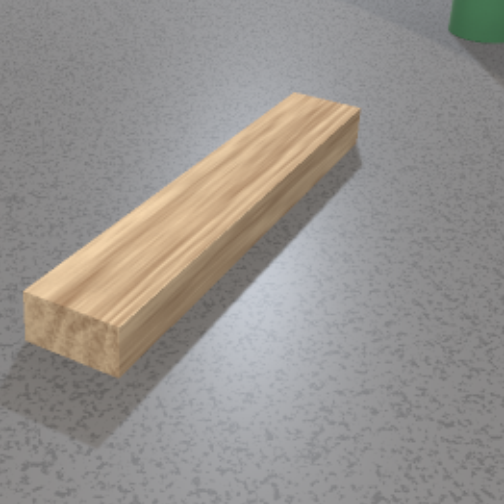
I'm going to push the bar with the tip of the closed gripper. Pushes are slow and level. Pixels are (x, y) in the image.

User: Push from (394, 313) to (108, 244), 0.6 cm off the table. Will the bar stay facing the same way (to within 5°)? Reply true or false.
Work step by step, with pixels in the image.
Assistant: In the image, it goes mostly left.
The center of mass is at (228, 200).
The push's line passes below the center of mass.
Pushing left, below the center of mass, turns it clockwise.
Answer: false
